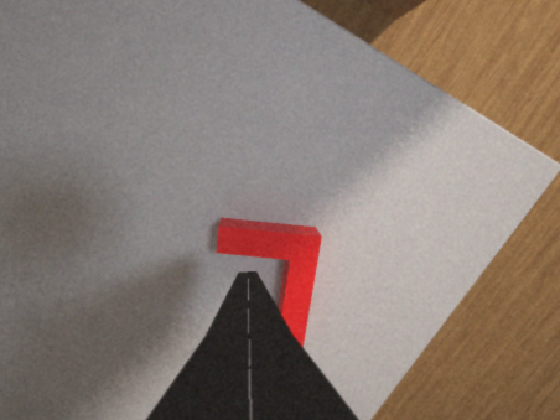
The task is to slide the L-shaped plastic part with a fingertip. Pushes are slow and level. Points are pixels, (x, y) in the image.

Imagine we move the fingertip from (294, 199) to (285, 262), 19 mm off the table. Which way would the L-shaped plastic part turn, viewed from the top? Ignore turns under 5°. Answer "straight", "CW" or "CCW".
straight
